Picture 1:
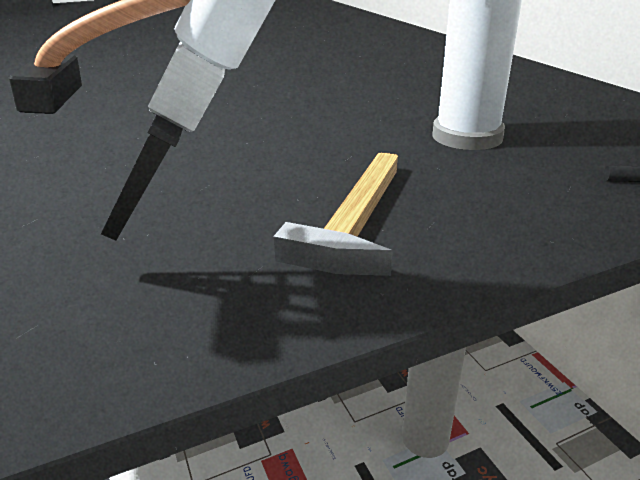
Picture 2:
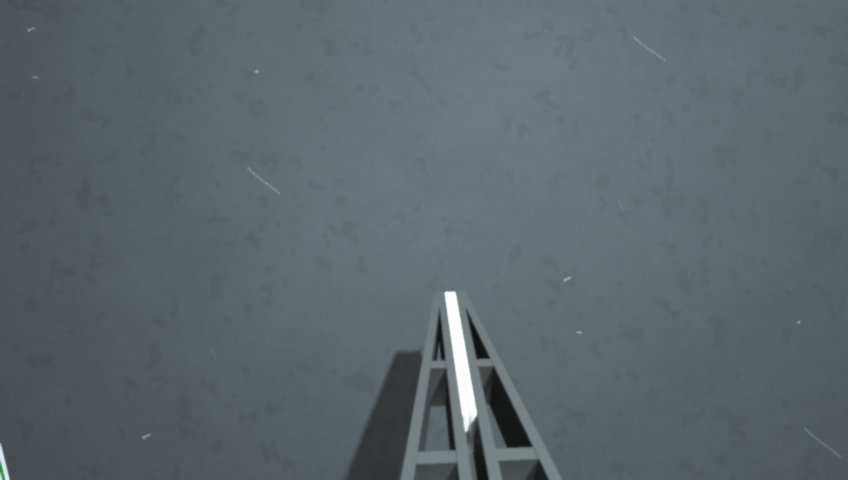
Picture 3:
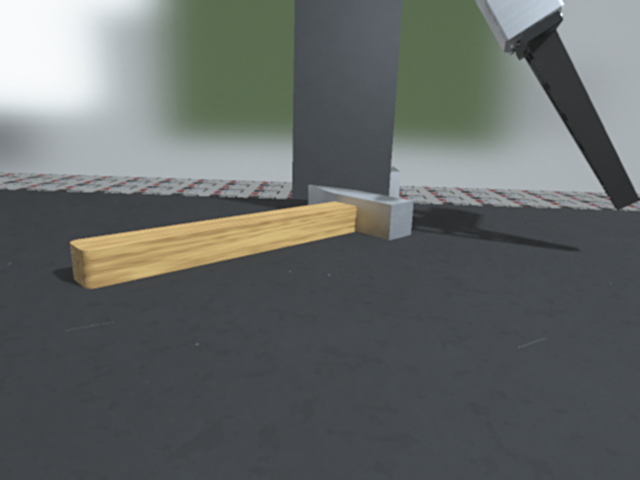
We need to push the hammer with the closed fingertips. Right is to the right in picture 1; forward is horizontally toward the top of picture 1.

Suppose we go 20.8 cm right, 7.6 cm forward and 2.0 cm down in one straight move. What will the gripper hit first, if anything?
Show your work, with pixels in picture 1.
Path of the gripper's tip: (109, 234) to (358, 207)
Height above the table: 3.6 cm to 1.6 cm
After 18.9 cm, a finger hits the hammer at (335, 213).
Answer: The hammer
